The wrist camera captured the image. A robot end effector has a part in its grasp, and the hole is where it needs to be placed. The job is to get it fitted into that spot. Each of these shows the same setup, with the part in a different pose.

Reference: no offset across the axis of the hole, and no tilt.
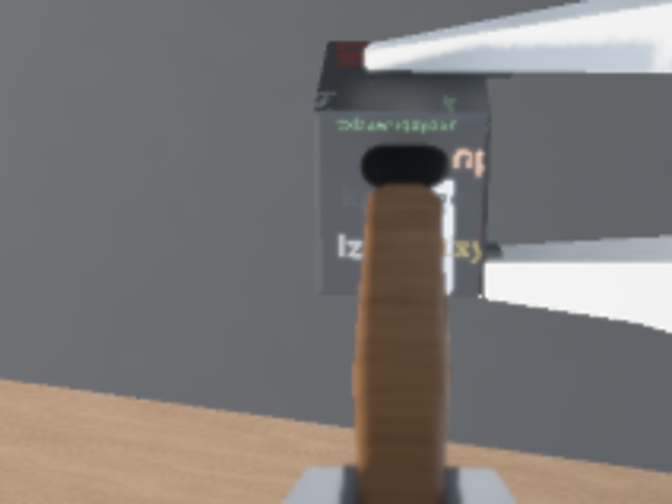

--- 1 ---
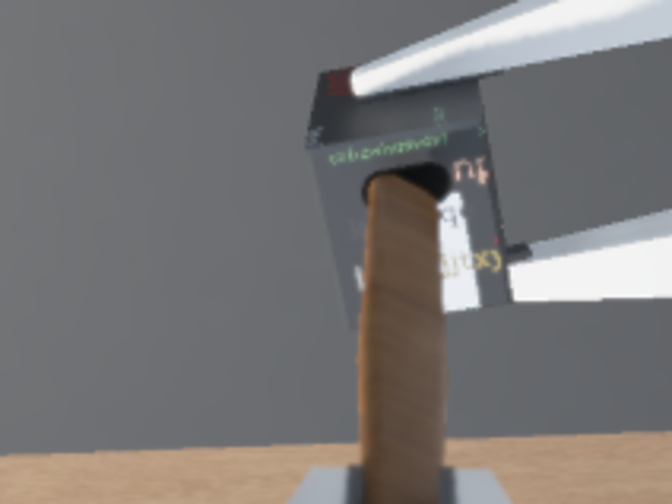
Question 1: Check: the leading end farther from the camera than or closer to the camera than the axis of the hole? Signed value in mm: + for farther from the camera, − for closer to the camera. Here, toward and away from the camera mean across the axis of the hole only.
-2

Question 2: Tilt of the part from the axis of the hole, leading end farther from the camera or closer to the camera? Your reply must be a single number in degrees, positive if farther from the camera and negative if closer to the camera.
0

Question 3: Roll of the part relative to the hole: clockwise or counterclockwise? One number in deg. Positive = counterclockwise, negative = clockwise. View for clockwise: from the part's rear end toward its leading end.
-38

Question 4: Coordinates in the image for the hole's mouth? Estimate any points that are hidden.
(407, 188)

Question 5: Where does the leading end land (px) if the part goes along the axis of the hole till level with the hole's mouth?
(405, 178)

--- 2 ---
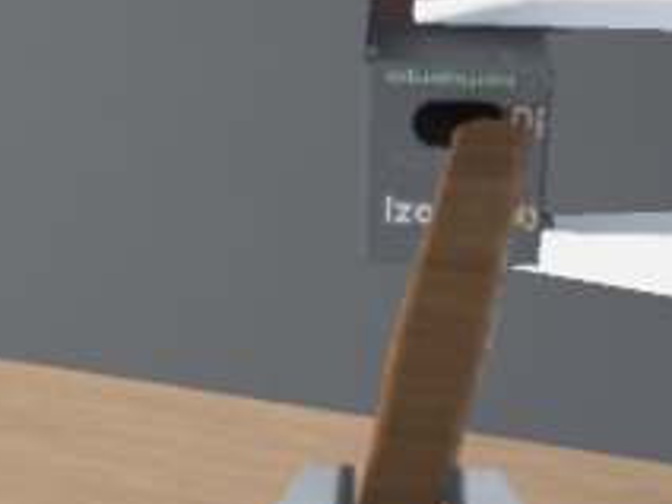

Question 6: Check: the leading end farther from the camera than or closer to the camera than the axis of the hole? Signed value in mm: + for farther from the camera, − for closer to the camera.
+1

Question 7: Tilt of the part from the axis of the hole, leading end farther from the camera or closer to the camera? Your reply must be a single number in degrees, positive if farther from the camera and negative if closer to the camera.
-6

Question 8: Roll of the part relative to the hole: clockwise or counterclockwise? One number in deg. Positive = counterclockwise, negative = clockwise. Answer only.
+1

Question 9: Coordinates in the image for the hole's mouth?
(460, 124)

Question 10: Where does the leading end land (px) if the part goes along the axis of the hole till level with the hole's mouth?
(495, 126)

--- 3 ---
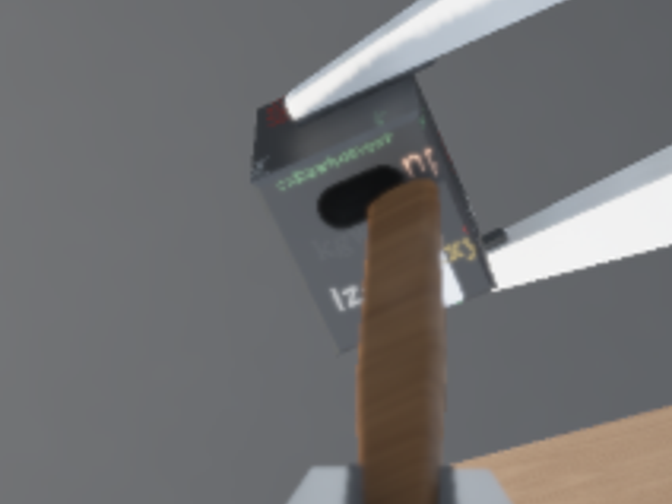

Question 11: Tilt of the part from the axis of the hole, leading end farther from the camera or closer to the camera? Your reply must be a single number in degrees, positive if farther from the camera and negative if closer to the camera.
-1

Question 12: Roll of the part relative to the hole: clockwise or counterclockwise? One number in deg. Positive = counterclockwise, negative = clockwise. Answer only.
+4

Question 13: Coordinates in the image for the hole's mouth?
(362, 197)

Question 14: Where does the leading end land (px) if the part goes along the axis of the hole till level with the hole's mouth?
(404, 192)

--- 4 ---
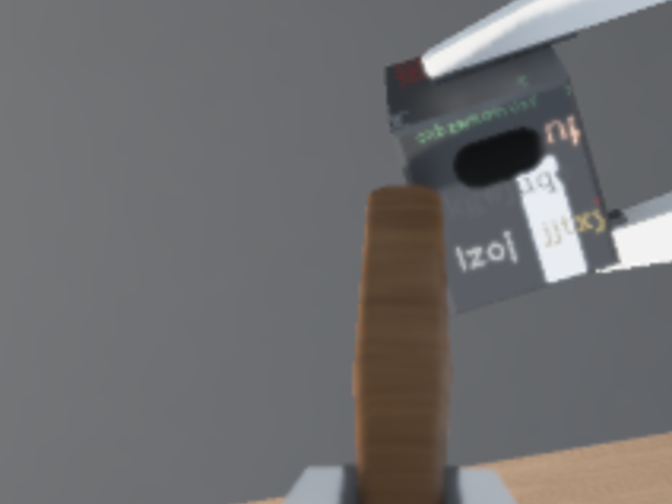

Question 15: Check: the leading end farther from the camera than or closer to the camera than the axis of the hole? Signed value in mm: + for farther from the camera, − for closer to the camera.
+2

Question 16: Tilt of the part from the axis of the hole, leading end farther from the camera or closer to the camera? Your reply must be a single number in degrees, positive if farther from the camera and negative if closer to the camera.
-2

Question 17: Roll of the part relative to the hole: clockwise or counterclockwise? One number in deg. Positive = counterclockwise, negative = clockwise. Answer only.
-19

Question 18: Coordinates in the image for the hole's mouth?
(499, 158)

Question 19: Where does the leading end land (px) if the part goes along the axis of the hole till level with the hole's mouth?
(404, 190)

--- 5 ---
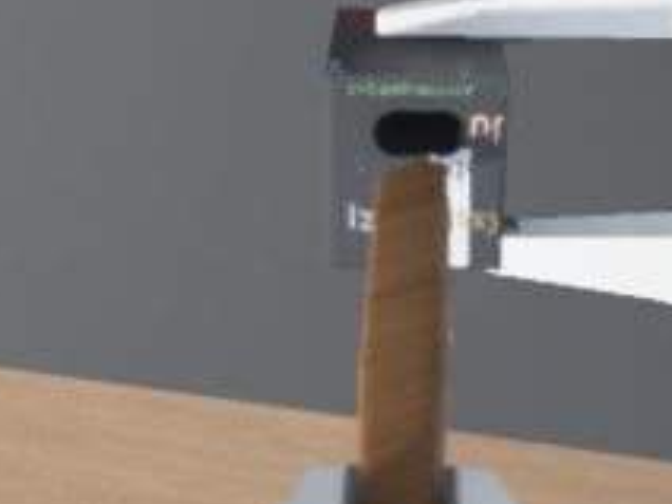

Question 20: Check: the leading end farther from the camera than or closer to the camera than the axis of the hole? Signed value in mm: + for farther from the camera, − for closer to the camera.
+4

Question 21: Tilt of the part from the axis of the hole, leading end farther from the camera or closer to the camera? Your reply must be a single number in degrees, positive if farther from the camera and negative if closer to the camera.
-2

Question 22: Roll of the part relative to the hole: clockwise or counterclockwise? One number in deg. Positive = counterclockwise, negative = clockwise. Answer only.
+21

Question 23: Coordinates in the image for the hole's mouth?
(419, 134)

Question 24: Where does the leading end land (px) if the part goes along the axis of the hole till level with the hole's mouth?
(412, 160)

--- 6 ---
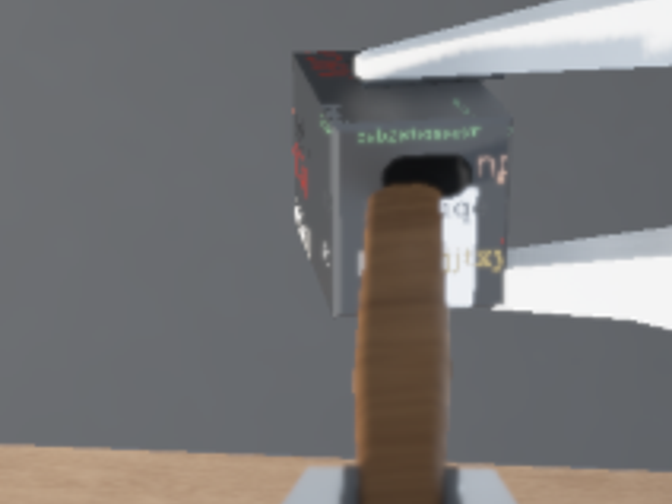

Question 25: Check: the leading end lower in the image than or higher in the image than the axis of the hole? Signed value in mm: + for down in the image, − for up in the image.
+2

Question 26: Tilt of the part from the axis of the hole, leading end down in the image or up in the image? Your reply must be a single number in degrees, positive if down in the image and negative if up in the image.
0

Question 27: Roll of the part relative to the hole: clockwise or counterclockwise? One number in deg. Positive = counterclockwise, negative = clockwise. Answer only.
+6

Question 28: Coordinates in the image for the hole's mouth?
(427, 177)

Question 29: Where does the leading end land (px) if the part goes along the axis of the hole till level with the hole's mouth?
(402, 188)

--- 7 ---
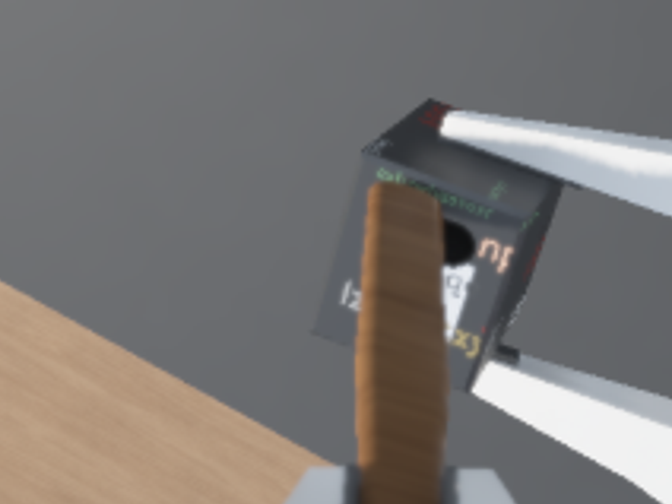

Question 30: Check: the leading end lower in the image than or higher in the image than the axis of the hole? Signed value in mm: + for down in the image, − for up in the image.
-7

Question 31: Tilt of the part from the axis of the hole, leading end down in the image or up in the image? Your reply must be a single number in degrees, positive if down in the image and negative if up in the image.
-5

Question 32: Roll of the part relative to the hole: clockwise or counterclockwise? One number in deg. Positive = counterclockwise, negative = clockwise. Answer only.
-3

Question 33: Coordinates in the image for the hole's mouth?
(431, 237)

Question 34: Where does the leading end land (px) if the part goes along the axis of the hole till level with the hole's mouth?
(406, 191)
